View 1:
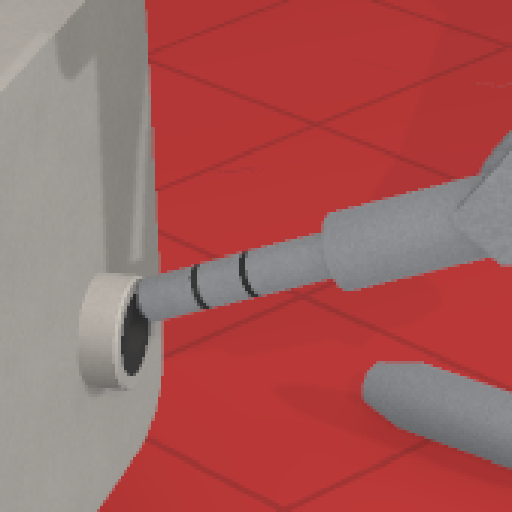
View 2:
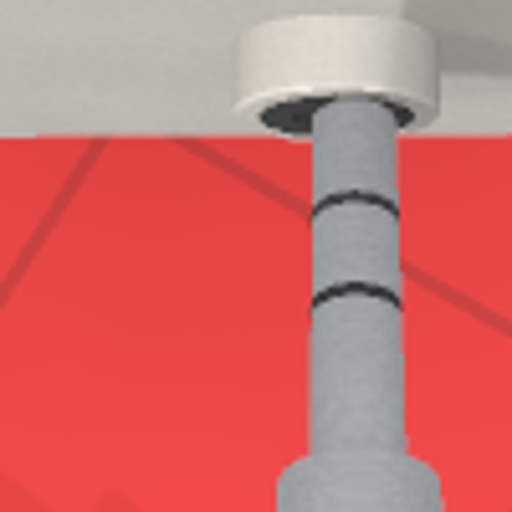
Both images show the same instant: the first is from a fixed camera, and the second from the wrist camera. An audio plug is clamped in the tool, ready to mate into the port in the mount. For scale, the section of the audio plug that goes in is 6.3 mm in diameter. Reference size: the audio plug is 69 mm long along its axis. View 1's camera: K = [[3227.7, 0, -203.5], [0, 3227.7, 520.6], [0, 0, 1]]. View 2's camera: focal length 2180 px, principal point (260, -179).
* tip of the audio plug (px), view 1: (143, 301)
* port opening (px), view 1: (135, 333)
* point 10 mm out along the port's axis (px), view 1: (204, 340)
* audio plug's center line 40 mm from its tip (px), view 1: (409, 234)
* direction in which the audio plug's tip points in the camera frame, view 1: [-0.82, 0.18, 0.55]
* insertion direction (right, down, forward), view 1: [-0.91, -0.13, 0.40]
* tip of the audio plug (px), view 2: (353, 113)
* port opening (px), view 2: (336, 117)
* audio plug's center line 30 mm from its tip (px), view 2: (359, 486)
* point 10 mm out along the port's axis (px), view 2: (337, 246)
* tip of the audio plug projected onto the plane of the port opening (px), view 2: (353, 101)
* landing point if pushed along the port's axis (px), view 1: (137, 300)
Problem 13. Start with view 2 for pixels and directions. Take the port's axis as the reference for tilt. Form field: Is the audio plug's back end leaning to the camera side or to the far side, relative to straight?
The back end leans 20° to the camera side.
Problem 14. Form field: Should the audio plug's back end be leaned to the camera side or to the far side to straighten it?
The back end should be leaned 20° to the far side.
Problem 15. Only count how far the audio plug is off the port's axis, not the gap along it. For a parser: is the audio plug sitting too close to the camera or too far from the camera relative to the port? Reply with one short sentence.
It is too close to the camera.
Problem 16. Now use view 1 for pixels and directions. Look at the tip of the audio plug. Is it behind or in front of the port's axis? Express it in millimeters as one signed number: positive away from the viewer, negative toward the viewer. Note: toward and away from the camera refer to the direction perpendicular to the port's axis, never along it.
-1
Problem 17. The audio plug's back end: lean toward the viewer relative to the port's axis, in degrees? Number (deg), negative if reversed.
+10
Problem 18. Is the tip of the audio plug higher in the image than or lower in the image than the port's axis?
higher
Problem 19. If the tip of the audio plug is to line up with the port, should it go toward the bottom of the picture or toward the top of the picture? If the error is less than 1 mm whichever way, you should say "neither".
down
